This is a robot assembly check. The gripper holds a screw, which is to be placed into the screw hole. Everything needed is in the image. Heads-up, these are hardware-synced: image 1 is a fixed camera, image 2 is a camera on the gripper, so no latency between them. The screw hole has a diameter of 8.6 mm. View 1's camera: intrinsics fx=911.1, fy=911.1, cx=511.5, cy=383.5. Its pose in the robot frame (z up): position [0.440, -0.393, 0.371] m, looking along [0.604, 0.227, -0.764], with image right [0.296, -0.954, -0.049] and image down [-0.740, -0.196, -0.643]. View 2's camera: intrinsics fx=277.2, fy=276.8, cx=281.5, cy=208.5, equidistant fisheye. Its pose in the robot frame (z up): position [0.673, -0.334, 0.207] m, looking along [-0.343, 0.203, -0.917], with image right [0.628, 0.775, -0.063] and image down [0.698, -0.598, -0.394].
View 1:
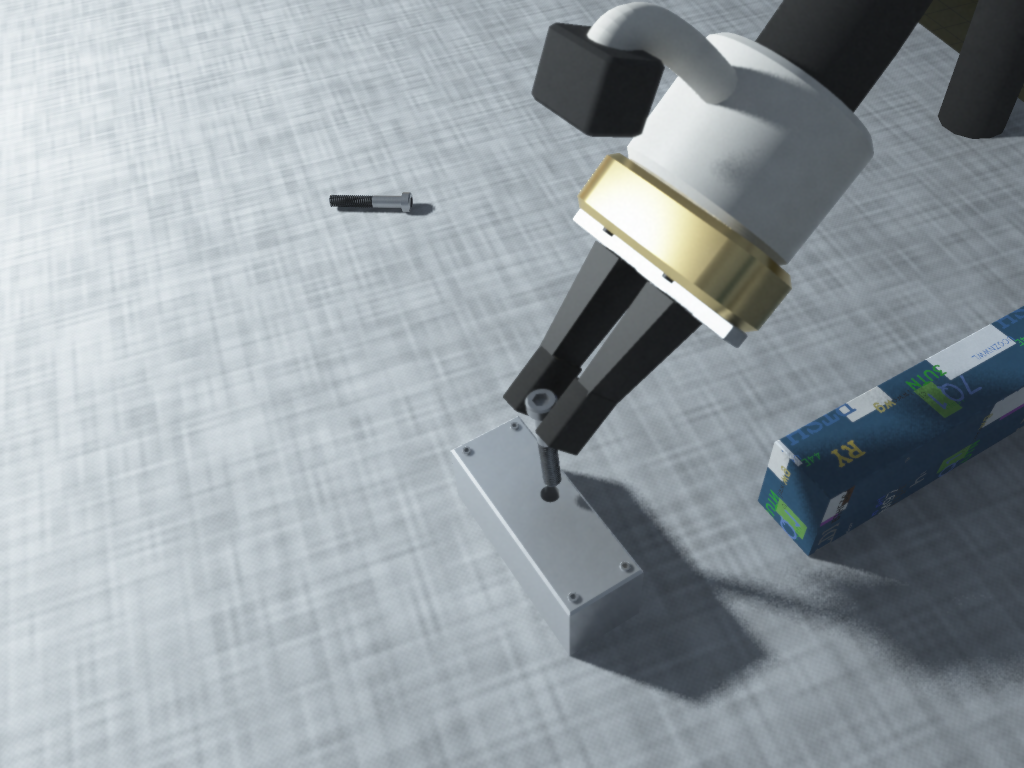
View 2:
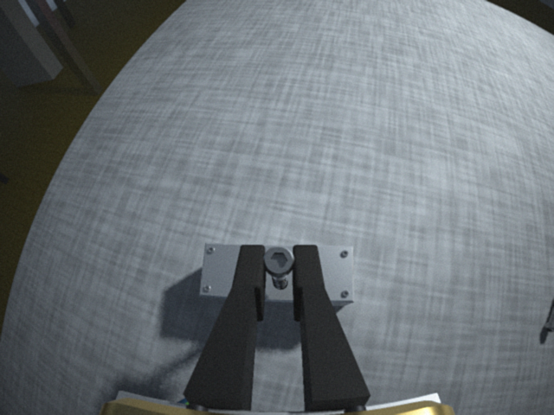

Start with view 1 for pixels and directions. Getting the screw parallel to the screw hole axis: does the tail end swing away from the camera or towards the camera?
Towards

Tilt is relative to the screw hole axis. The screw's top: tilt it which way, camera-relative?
Toward the camera.

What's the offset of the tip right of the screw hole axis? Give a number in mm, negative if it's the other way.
1

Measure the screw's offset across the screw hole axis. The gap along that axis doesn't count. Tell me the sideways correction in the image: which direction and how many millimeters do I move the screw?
Left, 1 mm

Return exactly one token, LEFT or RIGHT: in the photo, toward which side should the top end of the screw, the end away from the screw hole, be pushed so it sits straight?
RIGHT
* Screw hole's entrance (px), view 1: (550, 493)
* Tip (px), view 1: (552, 480)
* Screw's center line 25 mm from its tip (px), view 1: (547, 443)
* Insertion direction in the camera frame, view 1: [0.05, 0.64, 0.76]
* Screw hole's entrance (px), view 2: (280, 282)
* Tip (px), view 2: (279, 282)
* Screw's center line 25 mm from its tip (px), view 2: (279, 274)
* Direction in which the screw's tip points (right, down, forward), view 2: [0.00, 0.43, 0.90]
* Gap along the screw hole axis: 10 mm
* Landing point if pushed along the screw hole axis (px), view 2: (280, 285)
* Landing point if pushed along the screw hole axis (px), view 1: (552, 492)

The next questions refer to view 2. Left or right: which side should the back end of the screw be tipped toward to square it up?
Left

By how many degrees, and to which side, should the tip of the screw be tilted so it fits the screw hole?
3.6° to the right
